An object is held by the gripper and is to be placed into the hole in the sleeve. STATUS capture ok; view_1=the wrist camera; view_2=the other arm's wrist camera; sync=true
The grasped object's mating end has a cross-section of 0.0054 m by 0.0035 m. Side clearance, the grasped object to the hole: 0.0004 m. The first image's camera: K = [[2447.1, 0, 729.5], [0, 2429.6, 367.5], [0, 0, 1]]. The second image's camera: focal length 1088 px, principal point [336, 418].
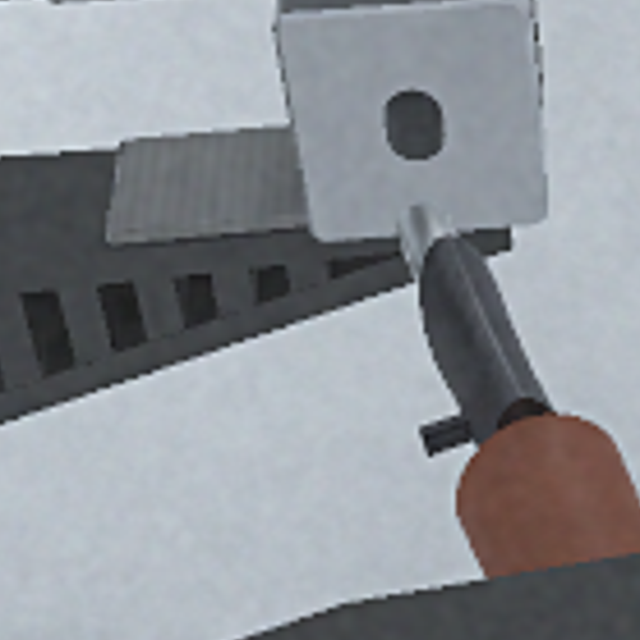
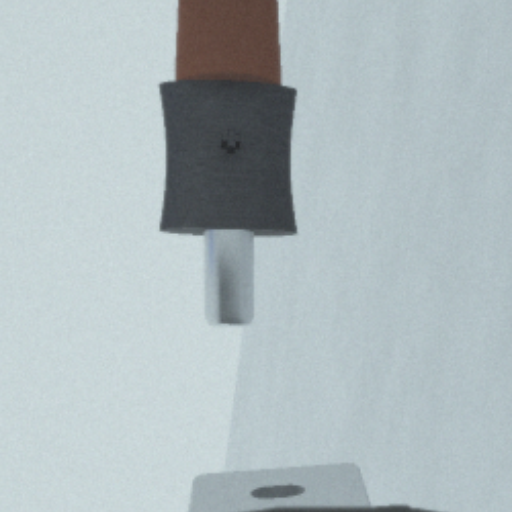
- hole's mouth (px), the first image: [414, 125]
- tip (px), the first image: [423, 229]
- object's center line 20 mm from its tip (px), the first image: [510, 422]
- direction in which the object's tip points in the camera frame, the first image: [-0.35, -0.63, 0.70]
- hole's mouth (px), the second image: [277, 491]
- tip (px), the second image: [229, 325]
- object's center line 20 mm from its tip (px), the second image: [228, 143]
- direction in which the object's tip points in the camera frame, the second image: [0.00, 1.00, -0.01]
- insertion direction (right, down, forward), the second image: [0.06, 0.96, 0.27]
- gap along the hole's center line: 19.2 mm
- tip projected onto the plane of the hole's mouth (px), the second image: [243, 490]
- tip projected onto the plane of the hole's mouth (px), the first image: [427, 78]
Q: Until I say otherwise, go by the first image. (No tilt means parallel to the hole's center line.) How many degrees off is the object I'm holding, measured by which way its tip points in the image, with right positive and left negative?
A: -16°
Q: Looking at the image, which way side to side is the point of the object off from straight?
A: Left
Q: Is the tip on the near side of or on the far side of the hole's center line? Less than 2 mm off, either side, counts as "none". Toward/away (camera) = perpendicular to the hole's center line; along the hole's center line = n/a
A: near side
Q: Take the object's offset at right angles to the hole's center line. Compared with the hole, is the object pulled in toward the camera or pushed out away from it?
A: Pulled in
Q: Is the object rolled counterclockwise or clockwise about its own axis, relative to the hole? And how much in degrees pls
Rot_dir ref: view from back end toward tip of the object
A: counterclockwise, 5°
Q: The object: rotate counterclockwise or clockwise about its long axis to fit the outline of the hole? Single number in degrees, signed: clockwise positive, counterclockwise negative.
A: 5
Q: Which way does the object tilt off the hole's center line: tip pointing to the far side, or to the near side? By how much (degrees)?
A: near side, 2°
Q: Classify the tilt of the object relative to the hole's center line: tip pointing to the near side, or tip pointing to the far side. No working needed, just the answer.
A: near side
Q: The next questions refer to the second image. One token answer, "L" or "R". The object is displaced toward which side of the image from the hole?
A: L
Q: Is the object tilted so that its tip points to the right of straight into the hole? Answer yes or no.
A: no
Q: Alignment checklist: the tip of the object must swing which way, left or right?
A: right
